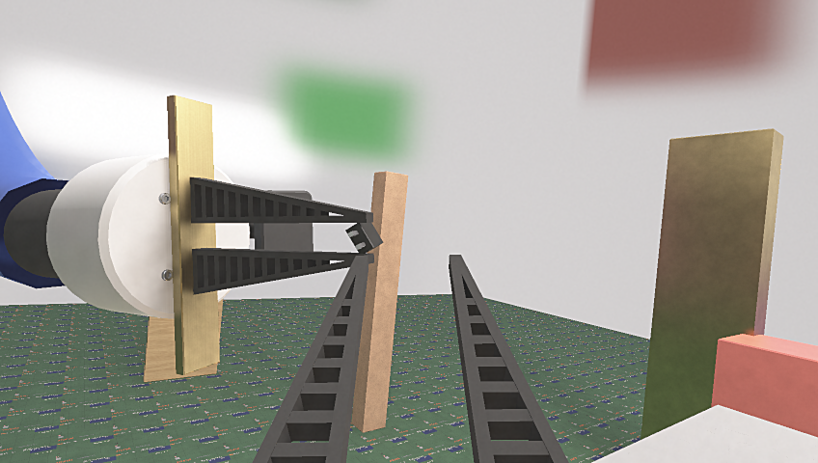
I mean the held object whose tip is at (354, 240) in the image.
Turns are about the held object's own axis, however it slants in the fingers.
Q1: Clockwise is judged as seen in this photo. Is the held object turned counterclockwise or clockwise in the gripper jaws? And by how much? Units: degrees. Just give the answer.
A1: counterclockwise, 30°
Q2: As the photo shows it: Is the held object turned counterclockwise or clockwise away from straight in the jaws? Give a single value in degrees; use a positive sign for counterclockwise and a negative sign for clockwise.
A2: 30
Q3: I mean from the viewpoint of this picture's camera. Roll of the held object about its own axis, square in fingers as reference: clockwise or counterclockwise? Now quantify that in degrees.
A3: counterclockwise, 30°
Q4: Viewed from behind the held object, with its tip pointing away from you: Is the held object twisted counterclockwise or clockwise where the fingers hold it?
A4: clockwise
